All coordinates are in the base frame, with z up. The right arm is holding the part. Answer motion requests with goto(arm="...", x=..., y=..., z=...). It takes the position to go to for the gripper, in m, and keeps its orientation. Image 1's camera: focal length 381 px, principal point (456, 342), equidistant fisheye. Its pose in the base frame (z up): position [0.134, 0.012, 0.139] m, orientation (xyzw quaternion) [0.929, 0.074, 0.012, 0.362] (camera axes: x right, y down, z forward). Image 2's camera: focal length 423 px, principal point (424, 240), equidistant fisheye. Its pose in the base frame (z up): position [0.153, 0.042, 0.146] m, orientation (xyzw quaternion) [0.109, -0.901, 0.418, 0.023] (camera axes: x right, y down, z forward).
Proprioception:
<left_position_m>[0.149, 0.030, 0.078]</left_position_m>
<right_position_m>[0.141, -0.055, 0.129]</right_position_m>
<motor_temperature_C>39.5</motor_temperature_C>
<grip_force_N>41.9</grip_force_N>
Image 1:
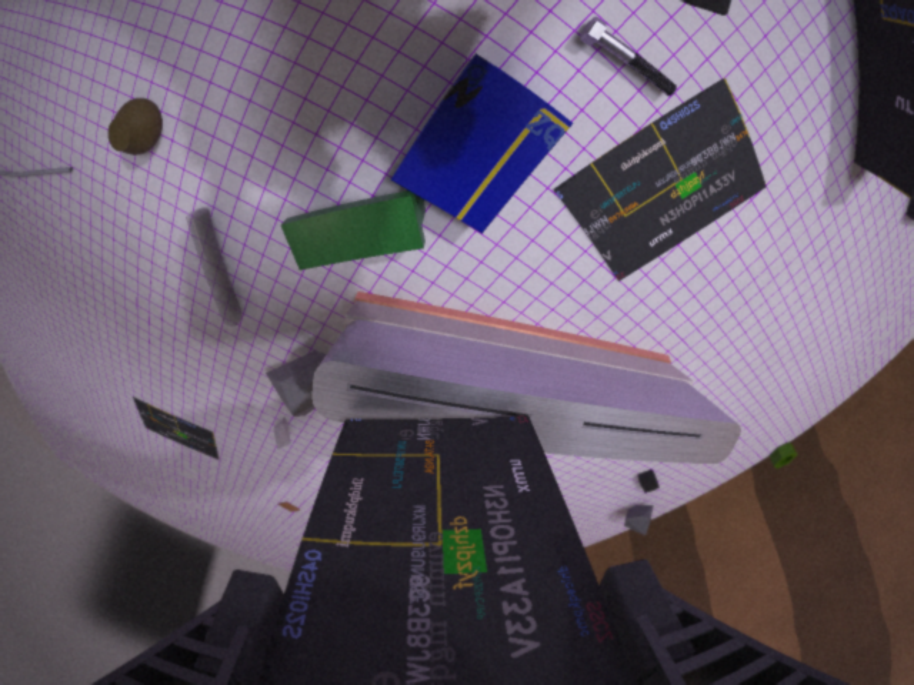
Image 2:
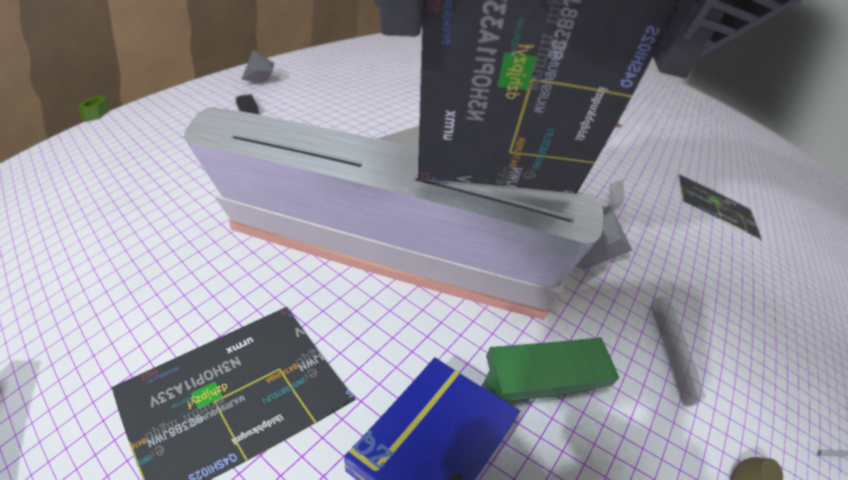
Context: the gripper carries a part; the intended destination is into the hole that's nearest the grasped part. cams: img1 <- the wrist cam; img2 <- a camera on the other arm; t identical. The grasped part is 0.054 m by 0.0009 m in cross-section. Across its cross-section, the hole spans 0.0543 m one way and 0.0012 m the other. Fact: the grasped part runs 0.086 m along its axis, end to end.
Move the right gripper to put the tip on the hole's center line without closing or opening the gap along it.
goto(arm="right", x=0.142, y=-0.051, z=0.127)
